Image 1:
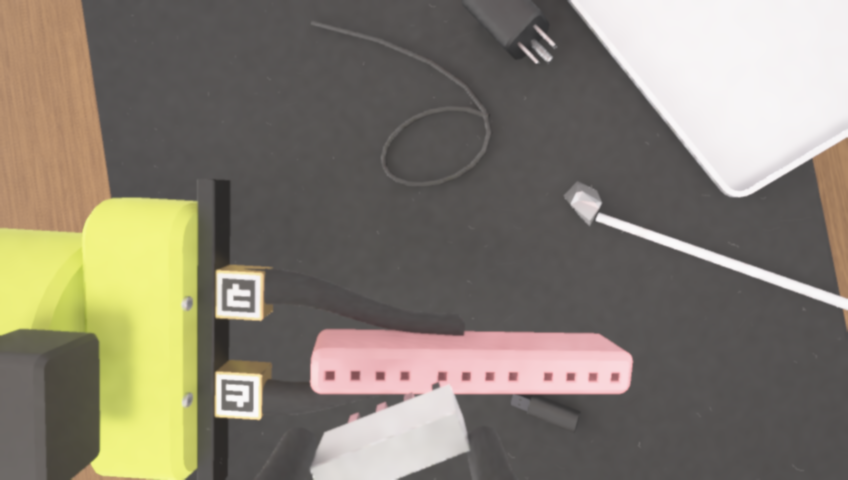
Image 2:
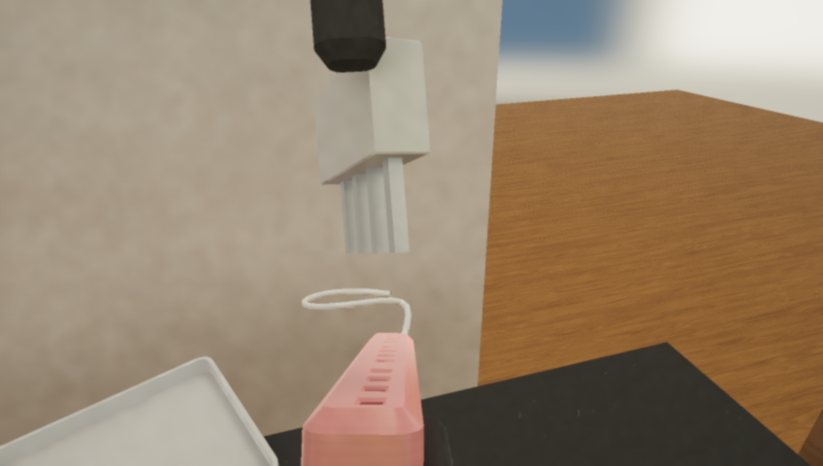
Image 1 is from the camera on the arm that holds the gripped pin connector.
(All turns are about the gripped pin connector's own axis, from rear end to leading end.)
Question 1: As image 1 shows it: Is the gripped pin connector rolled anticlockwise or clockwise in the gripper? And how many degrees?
21° anticlockwise
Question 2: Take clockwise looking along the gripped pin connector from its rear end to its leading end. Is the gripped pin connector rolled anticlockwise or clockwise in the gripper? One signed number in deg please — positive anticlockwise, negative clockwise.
21
